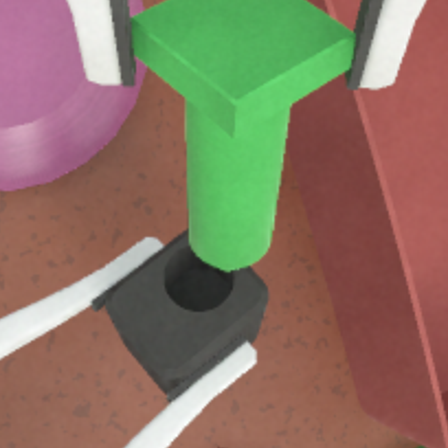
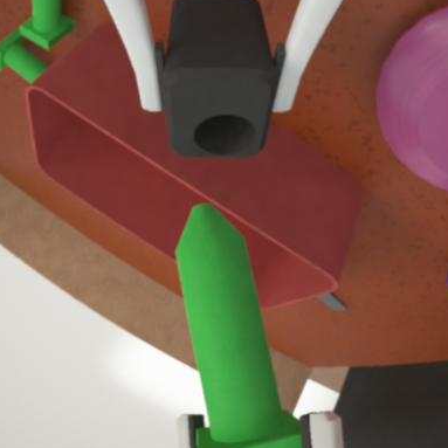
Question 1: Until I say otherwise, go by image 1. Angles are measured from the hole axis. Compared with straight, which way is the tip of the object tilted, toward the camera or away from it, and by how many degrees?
Toward the camera, 14°
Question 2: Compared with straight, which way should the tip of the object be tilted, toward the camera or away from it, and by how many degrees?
Away from the camera, 14°
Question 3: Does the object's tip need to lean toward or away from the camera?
It needs to lean away from the camera.
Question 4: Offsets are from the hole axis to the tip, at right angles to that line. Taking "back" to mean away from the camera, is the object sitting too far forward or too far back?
too far forward
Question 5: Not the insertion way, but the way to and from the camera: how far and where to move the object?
3.0 mm farther from the camera
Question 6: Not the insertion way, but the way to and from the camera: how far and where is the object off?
3.0 mm too close to the camera
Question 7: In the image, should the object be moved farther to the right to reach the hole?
No
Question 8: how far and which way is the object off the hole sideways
7.5 mm right
